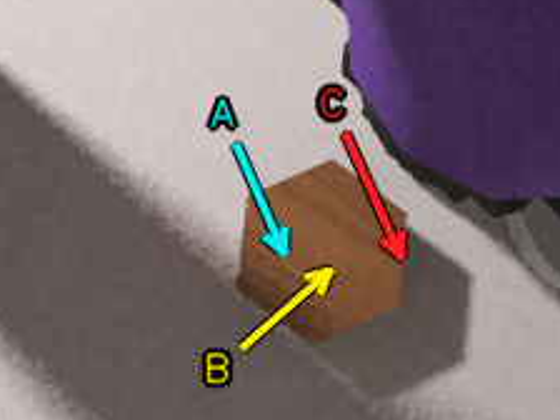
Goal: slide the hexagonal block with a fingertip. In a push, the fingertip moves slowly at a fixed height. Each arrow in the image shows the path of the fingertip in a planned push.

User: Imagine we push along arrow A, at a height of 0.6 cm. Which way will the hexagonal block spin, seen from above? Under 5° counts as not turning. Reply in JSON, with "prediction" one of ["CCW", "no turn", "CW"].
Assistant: {"prediction": "CCW"}
